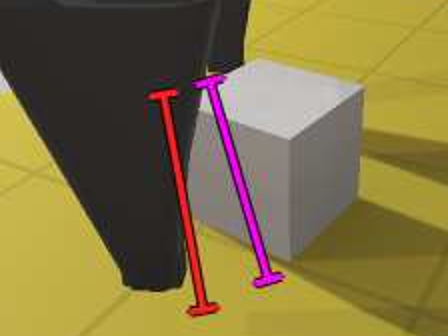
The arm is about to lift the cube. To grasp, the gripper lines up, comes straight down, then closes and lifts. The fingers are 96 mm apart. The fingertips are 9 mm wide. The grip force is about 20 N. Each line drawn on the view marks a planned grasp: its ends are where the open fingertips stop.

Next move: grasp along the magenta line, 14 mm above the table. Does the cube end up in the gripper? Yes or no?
No
